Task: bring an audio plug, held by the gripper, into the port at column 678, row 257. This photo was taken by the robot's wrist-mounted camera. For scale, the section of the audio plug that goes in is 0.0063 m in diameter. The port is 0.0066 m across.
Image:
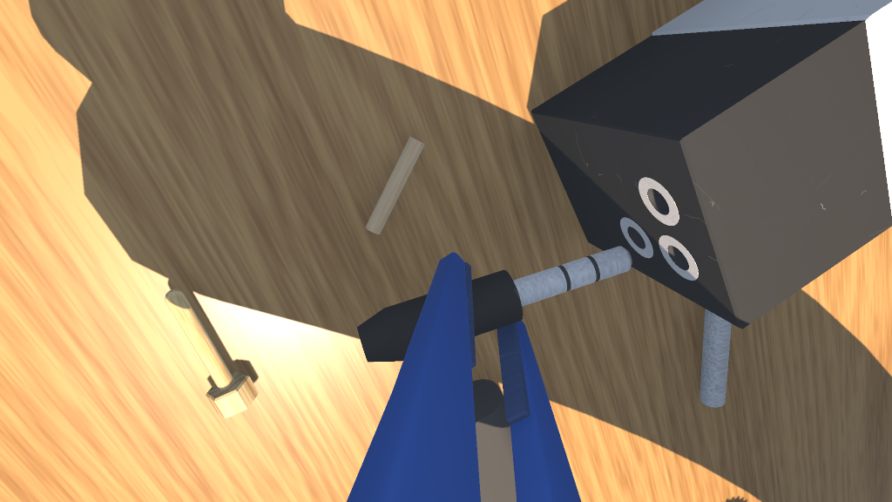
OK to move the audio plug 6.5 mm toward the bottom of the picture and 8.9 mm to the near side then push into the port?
Not yet. Swing the audio plug's tail end 14° toward the bottom of the picture and 8° to the far side, pivoting on its tip. Then make that move, and guide it straight in.
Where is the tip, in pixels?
(626,257)
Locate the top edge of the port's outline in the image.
(668,245)
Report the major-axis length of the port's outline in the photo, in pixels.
31 px
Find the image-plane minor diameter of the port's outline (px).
12 px
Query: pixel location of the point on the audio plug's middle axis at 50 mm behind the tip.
(430,322)
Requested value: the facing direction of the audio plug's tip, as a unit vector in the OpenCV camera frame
[0.94, -0.29, 0.15]
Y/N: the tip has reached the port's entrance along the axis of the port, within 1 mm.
no
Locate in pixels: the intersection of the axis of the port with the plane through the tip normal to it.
(655,272)
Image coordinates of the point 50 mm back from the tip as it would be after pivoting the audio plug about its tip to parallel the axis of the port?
(453,372)
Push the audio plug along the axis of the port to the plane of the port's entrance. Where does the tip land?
(647,243)
